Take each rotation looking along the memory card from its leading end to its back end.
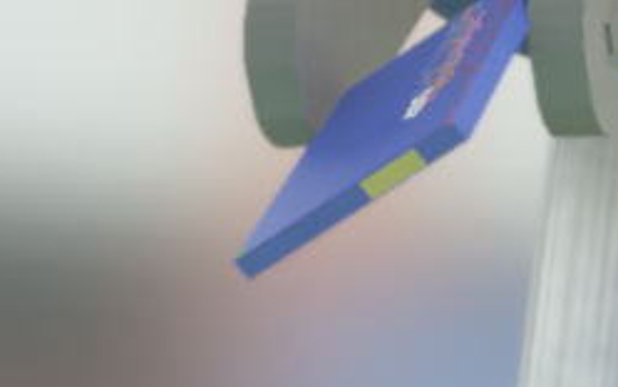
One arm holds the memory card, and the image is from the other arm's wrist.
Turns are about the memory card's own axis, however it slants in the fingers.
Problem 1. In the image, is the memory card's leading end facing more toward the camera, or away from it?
toward

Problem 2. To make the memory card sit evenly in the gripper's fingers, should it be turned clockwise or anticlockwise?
clockwise
